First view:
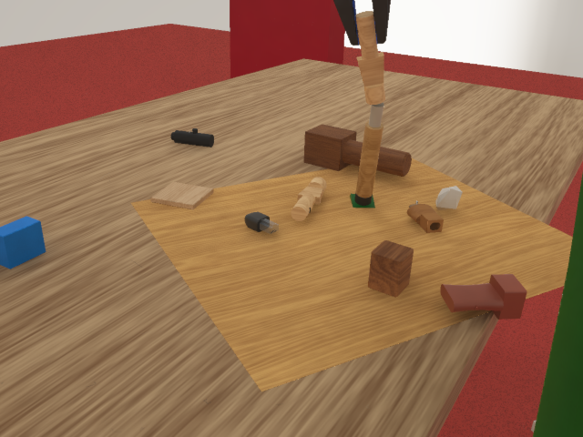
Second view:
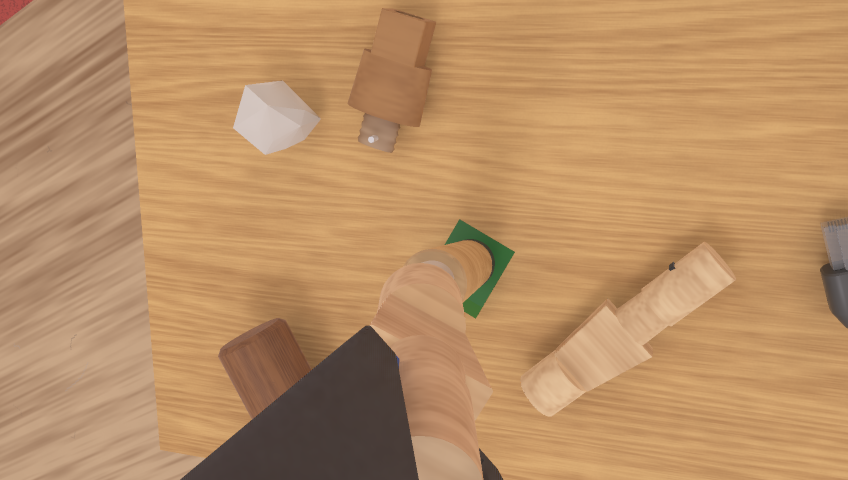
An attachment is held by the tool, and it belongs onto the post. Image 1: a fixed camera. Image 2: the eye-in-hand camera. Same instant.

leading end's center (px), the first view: [375, 100]
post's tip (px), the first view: [377, 103]
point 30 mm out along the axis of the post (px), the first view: [382, 75]
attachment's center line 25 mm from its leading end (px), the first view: [372, 75]
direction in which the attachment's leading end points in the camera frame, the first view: [0.20, 0.79, 0.58]
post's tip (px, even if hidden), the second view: [417, 291]
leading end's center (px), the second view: [420, 302]
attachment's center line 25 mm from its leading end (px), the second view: [420, 340]
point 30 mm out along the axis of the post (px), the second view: [391, 305]
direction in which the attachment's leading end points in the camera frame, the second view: [0.00, -0.21, 0.98]
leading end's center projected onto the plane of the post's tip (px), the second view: [422, 301]
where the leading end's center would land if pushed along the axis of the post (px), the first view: [375, 103]
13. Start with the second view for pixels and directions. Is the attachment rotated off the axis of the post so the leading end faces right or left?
left
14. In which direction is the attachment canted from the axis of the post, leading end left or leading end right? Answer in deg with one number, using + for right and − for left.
-9
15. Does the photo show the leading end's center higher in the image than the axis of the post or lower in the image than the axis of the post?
lower
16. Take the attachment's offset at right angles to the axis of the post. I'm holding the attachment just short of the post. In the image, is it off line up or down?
down
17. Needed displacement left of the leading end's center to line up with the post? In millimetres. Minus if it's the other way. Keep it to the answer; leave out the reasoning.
+1.3
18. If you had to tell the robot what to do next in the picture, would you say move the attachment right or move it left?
I'd say move it left.
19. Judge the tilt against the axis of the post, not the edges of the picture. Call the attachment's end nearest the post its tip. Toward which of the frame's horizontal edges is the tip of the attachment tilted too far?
Toward the top edge
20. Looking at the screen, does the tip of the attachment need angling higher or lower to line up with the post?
Lower
